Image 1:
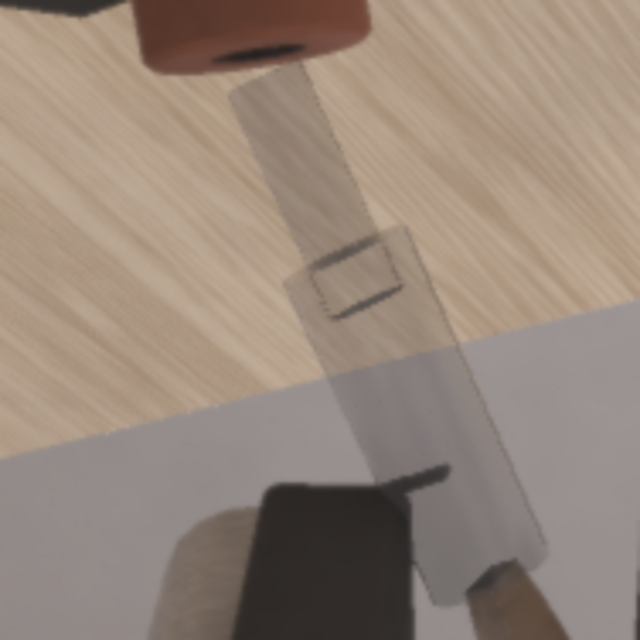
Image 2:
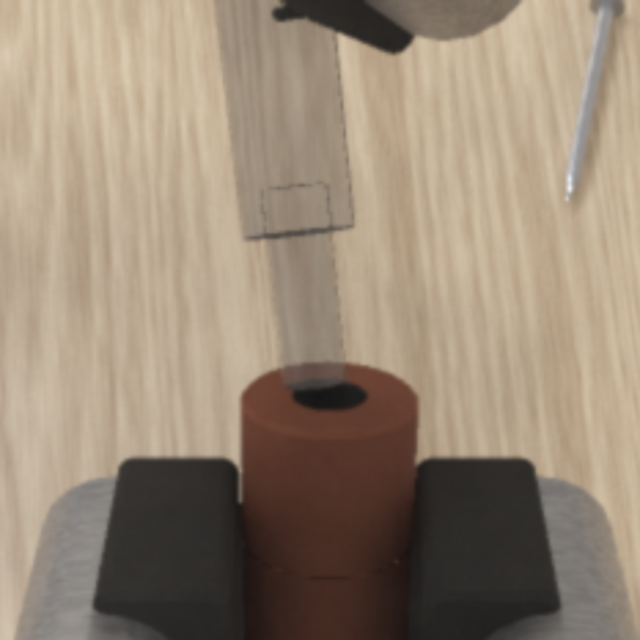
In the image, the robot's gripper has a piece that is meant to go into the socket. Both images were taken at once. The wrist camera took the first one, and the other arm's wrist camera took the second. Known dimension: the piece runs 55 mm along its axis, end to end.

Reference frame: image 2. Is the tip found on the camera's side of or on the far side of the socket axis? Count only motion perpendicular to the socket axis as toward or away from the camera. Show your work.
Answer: Image 2: tip at [315, 383], socket at [329, 395]
Image 1: tip at [263, 76], socket at [259, 54]
Let g be the gap along the axis, d the offset away from image 2's camera, and s the offset to the right in image 2
s ≈ -1.0 mm
In image 2 it looks 0.8 mm out along the axis: 0.91 g + 0.41 d = 0.8
In image 1 it looks 0.0 mm across the axis (right is positive): 0.7 d - 0.71 s = 0.0
Solving: g = 1.3 mm, d = -1.0 mm
Answer: camera's side

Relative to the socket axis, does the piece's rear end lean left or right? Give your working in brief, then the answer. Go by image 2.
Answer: Tip at [315, 383]
20 mm back along its center line: [281, 76]
If it were straight, that would be at [318, 82]
The difference has a component of 38.5 px left
At about 15.77 px/mm, that's 38.5 / 15.77 = 2.4 mm
Its rear end leans asin(2.4 / 20) = 7° that way, so its tip points right
Answer: left

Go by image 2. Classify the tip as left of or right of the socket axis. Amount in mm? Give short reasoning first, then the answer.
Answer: Tip at [315, 383], socket at [329, 395]
Gap along the axis ≈ 1.3 mm
Pushed straight in, it lands at [315, 401]
Its miss has a component of 14.4 px left
Scale that way ≈ 14.28 px/mm
Offset = 14.4 / 14.28 = 1.0 mm
Answer: left, 1.0 mm

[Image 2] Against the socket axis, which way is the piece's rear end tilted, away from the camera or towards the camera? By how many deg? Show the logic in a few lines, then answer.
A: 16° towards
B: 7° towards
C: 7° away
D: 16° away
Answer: If it were straight, the piece would be seen about 66° from end-on
It's seen about 82° from end-on
Its rear end leans 82 - 66 = 16° away from the camera, so its tip points towards the camera
Answer: D
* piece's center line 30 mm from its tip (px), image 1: [487, 568]
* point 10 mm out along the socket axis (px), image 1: [292, 242]
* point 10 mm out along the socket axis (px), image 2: [332, 255]
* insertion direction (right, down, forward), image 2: [-0.01, 0.83, 0.56]
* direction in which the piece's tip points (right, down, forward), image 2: [0.11, 0.94, 0.32]
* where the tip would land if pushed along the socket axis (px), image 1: [258, 50]

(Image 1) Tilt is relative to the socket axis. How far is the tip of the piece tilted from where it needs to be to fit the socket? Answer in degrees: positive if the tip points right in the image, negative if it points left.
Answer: -16°
